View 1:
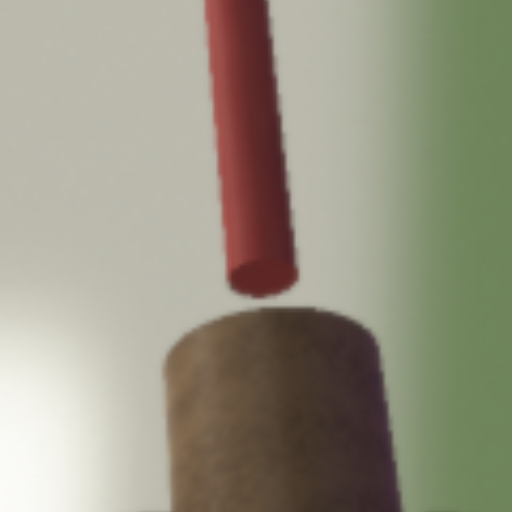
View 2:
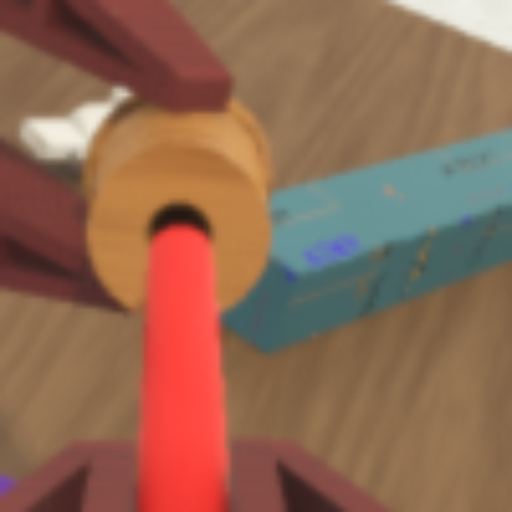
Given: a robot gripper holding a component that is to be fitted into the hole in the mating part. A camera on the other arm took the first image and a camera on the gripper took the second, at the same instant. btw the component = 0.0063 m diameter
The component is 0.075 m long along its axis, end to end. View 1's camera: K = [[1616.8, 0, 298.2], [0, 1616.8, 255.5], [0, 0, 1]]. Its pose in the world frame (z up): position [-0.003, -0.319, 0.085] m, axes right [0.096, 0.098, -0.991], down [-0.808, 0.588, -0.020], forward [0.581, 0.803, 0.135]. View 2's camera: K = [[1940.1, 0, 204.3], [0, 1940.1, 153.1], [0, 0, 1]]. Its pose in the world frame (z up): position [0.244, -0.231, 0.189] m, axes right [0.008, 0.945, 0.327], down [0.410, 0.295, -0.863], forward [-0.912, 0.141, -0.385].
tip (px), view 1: (262, 278)
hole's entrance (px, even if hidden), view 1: (271, 364)
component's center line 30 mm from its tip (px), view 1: (238, 22)
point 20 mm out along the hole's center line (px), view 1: (253, 175)
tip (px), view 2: (180, 258)
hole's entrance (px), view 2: (179, 234)
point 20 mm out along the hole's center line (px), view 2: (179, 293)
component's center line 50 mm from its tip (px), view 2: (182, 454)
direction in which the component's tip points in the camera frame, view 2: [-0.02, -0.23, 0.97]
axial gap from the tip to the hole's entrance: 8.7 mm
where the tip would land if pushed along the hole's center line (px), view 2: (180, 234)
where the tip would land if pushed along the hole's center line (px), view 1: (271, 364)
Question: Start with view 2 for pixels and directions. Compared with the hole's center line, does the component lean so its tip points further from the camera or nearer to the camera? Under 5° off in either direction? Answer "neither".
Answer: neither
